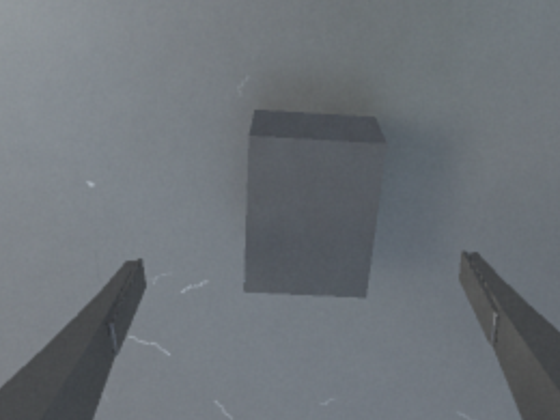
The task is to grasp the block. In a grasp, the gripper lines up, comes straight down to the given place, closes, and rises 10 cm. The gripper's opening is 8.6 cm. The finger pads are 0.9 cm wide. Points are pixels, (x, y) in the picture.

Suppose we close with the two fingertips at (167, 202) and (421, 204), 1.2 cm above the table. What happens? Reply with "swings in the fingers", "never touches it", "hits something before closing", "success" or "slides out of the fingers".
success
